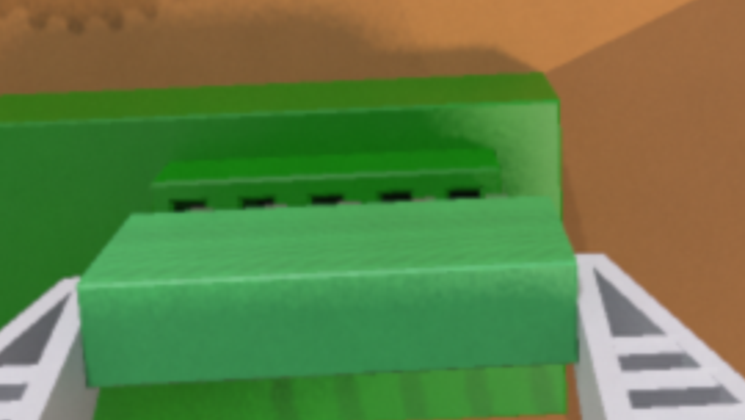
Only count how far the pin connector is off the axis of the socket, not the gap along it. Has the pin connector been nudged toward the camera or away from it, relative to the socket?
Toward it
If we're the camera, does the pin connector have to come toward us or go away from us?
away from us
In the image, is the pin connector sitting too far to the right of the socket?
Yes
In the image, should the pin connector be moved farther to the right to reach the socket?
No
